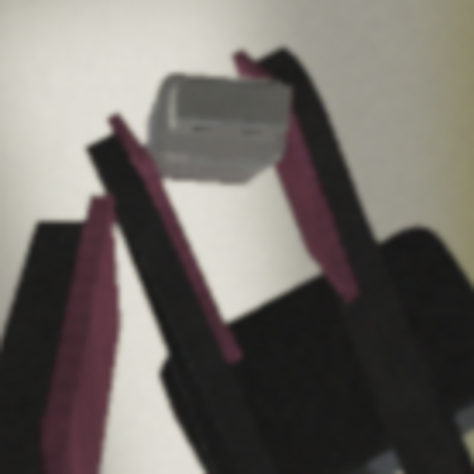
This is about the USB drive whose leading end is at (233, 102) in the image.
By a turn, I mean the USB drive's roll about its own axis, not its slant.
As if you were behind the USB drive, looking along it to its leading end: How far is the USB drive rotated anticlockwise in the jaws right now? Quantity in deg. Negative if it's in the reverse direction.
31.2
